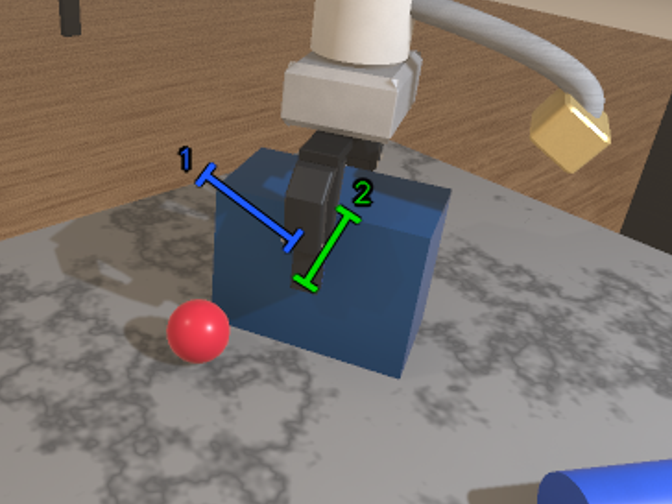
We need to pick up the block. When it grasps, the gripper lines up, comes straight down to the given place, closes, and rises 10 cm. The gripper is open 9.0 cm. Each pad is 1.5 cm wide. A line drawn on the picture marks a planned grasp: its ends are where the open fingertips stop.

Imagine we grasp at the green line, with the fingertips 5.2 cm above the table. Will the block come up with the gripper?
Yes
